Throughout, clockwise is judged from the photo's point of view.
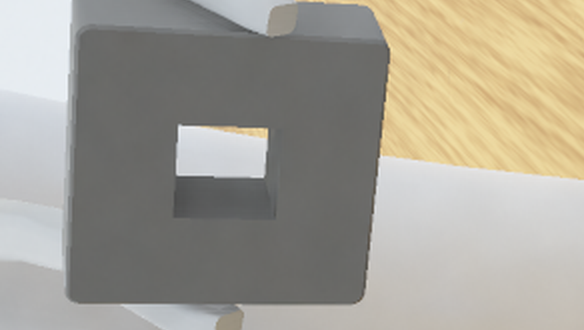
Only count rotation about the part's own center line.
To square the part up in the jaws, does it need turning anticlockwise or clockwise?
Clockwise
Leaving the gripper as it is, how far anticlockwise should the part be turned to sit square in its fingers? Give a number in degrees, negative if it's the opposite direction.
-5
